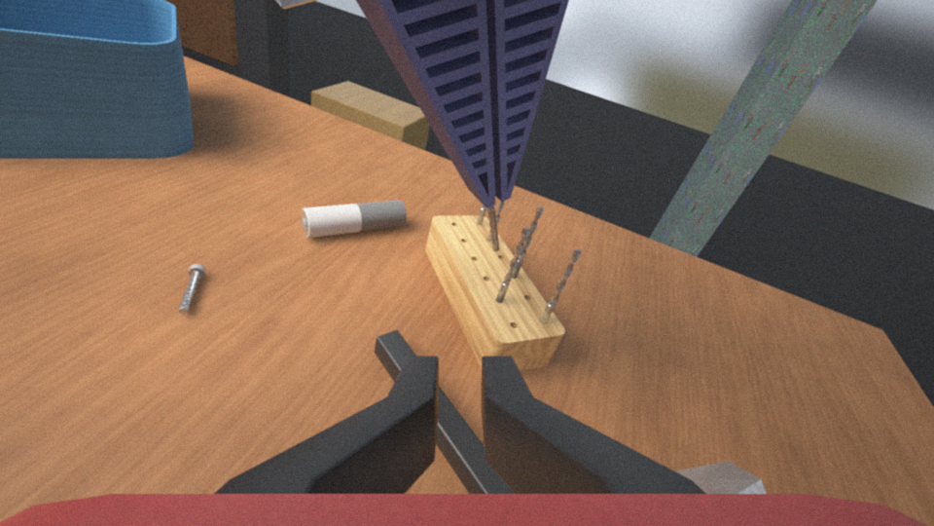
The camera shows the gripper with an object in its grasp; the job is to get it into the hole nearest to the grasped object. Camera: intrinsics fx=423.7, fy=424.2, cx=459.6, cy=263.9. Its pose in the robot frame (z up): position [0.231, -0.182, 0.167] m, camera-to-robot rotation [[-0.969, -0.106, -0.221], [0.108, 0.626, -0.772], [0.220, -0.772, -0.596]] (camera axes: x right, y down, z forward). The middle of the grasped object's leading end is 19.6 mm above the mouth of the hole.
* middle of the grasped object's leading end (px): [496, 249]
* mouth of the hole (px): [486, 278]
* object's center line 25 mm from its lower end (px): [491, 211]
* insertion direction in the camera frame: [-0.22, 0.77, 0.60]
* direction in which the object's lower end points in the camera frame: [0.14, 0.71, 0.69]
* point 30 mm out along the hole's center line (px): [501, 234]
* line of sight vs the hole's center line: 53°
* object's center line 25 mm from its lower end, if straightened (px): [509, 209]
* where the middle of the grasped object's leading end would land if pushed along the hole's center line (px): [486, 277]
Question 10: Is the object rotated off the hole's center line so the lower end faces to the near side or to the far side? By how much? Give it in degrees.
far side, 12°
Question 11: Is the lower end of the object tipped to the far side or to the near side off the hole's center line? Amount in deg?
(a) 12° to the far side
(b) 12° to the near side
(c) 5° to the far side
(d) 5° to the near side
a
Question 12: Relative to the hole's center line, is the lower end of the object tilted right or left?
right
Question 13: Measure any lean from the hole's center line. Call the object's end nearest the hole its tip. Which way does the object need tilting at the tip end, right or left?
Left
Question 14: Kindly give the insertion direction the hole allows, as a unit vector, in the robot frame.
[0.00, 0.00, -1.00]
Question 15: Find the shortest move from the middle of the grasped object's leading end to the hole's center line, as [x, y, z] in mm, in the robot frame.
[0.1, 0.5, 0.0]
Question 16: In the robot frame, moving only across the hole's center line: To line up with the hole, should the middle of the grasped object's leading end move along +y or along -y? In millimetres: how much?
+y, 0.5 mm
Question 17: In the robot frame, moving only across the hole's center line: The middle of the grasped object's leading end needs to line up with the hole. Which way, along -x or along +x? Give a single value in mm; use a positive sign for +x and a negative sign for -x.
0.1
